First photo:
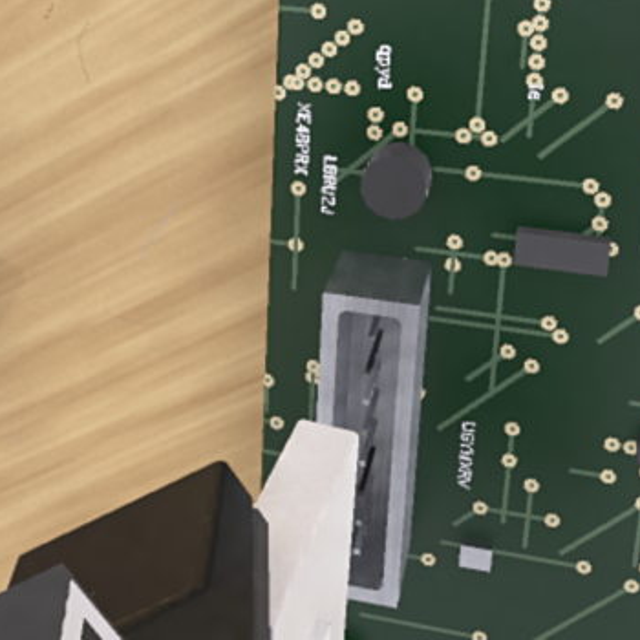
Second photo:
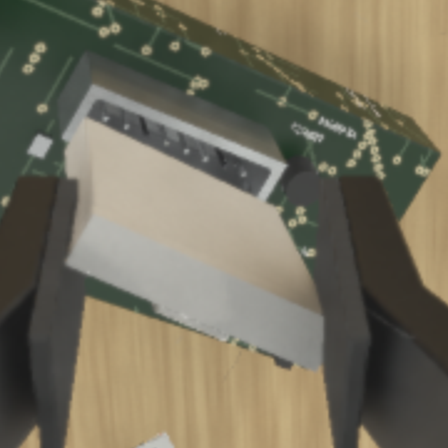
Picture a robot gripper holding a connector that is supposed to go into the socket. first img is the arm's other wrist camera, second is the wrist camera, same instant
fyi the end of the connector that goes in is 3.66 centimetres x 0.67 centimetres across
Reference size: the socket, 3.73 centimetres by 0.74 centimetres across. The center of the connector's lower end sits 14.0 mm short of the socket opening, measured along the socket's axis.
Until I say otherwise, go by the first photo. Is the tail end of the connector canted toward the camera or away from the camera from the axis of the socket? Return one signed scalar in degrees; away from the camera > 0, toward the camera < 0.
+6
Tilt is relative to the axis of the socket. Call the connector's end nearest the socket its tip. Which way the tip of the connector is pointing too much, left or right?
It points too much to the right.
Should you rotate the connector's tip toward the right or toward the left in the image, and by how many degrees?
Toward the left, 4°
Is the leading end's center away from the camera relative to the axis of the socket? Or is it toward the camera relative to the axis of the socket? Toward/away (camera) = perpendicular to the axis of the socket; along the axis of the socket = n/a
Away
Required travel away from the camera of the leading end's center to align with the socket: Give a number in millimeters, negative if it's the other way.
-6
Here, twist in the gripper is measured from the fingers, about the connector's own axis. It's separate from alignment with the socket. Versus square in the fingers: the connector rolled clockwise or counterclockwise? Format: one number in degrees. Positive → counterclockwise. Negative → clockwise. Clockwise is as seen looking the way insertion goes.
-30
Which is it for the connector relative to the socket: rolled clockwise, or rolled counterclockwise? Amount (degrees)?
Clockwise, 1°
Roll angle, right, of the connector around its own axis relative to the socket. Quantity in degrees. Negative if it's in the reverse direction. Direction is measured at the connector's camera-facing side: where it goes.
+1
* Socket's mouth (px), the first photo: (361, 455)
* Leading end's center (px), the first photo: (320, 561)
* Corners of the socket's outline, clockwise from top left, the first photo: (338, 309), (402, 318), (382, 592), (323, 580)
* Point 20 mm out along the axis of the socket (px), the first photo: (330, 558)
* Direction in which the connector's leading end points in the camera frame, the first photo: [0.33, -0.33, 0.88]
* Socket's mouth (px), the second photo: (178, 152)
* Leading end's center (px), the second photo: (173, 180)
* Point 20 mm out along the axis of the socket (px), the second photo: (202, 225)
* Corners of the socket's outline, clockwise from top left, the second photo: (96, 97), (273, 169), (253, 203), (76, 133)
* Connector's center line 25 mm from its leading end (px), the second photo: (202, 274)
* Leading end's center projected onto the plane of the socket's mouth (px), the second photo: (158, 132)
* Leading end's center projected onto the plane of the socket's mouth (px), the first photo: (342, 490)
